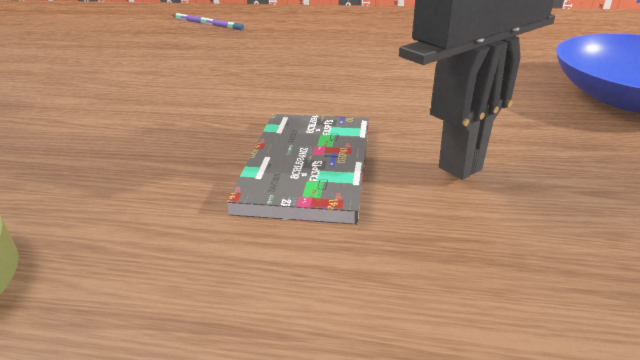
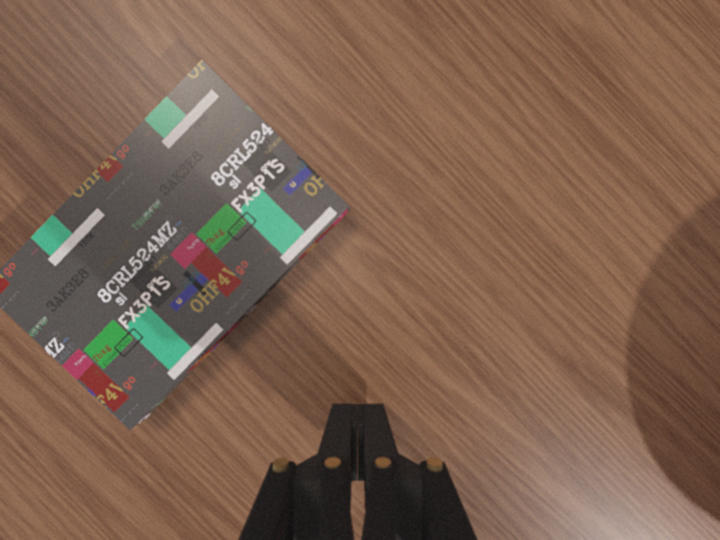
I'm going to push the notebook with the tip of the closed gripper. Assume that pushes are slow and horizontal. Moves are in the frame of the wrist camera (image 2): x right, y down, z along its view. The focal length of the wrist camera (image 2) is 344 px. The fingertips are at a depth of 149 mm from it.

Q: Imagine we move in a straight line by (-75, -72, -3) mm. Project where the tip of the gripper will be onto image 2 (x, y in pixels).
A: (182, 262)

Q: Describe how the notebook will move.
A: It slides along with almost no turn.

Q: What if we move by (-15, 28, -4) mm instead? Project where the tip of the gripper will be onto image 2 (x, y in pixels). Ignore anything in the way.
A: (321, 500)
